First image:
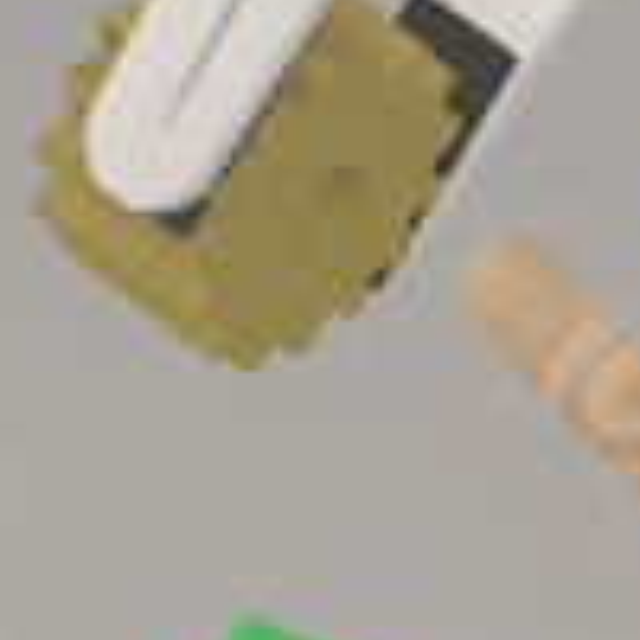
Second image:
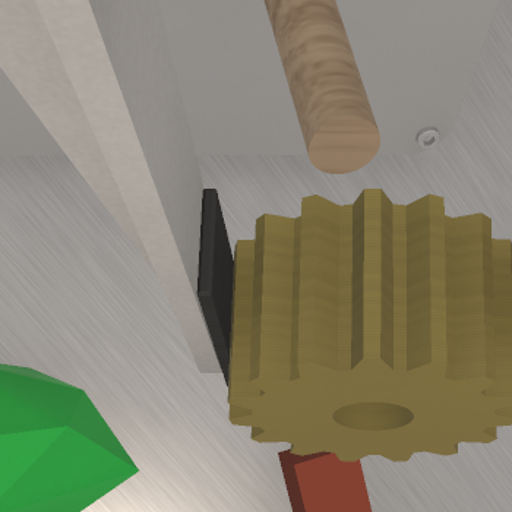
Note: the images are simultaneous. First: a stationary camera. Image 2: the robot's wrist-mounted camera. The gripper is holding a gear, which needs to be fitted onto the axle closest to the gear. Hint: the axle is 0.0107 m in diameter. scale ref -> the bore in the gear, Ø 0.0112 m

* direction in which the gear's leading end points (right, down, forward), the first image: [0.76, 0.58, -0.29]
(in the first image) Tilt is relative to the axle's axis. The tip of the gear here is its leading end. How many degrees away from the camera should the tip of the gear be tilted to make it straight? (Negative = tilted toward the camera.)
16°
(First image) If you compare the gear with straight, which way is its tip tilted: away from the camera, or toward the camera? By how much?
Toward the camera, 16 degrees
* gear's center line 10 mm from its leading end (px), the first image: (259, 159)
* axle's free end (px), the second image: (344, 146)
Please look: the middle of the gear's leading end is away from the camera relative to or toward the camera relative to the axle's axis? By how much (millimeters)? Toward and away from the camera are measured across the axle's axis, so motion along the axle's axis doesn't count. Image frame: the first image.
away, 1 mm
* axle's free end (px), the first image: (483, 263)
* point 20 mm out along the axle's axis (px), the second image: (377, 252)
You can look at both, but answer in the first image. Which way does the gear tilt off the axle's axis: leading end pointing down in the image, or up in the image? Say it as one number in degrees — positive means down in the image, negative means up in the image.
-8
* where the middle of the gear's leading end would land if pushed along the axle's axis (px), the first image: (434, 316)
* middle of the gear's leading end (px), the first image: (327, 210)
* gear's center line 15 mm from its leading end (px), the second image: (373, 361)
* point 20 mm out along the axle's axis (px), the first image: (348, 129)
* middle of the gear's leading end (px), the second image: (373, 265)
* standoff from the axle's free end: 16 mm
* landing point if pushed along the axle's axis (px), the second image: (349, 184)
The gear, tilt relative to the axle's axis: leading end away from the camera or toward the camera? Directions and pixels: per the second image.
toward
